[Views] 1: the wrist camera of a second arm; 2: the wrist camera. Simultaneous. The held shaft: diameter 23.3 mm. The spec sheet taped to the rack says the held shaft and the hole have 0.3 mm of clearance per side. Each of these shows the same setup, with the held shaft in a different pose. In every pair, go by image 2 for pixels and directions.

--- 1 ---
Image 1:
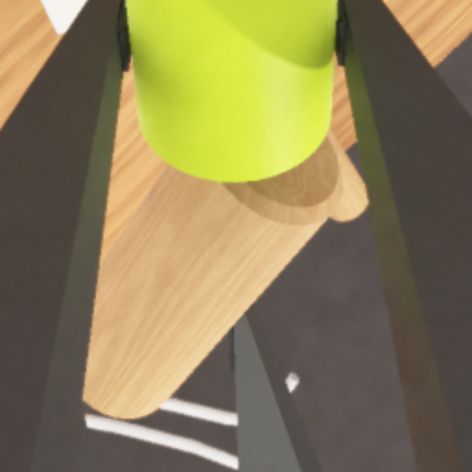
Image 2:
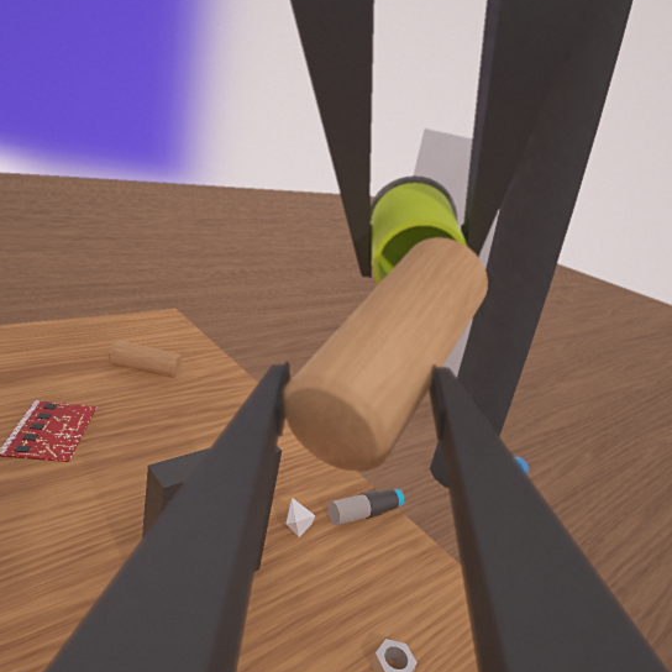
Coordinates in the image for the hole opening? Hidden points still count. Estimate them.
(420, 265)

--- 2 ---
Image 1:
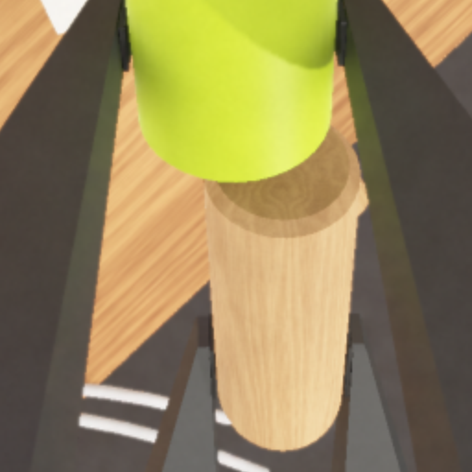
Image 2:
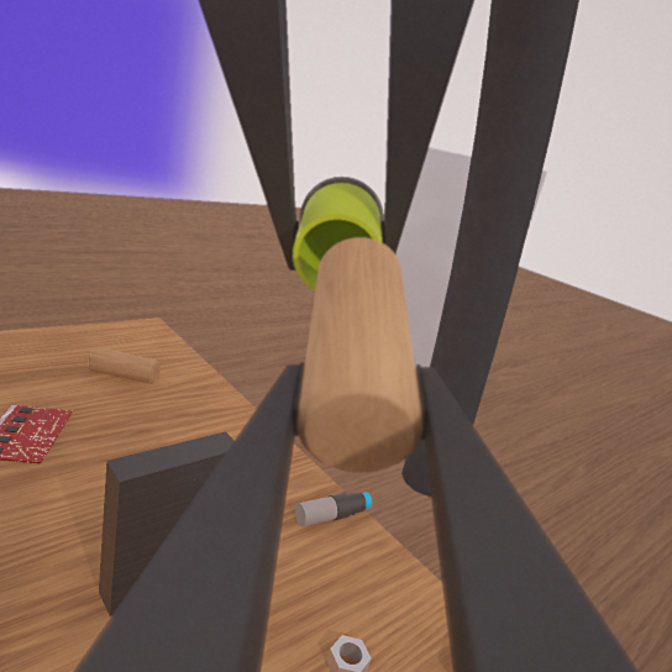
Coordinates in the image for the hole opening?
(337, 257)

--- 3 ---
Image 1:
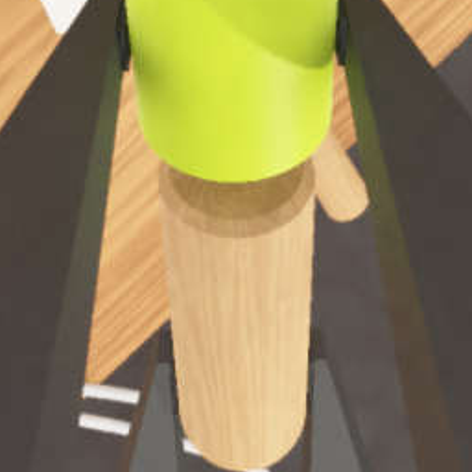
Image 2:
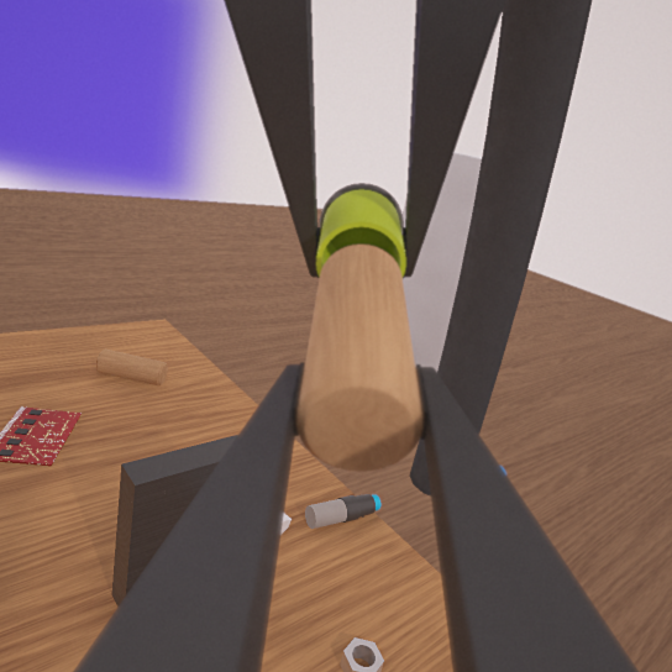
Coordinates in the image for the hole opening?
(360, 264)

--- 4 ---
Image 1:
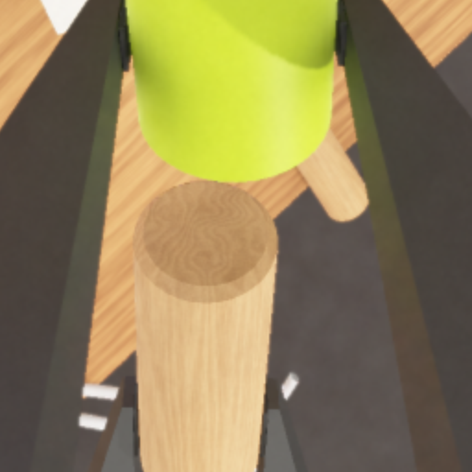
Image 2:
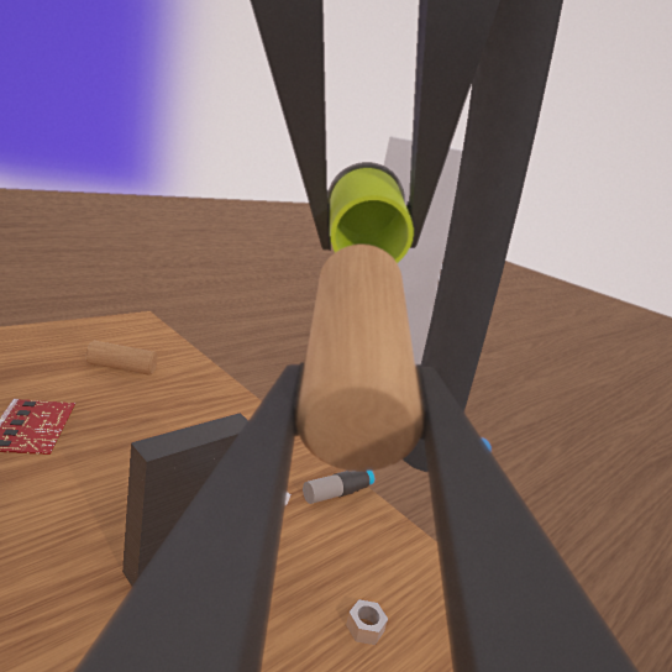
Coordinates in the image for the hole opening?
(371, 235)
